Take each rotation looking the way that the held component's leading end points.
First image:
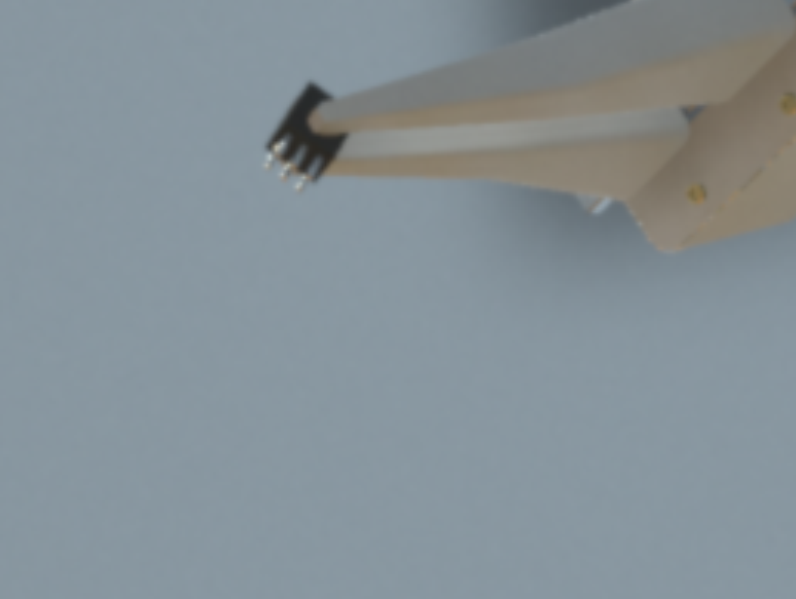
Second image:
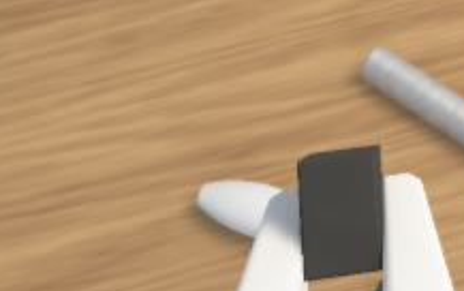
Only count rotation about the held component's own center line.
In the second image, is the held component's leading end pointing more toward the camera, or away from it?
away
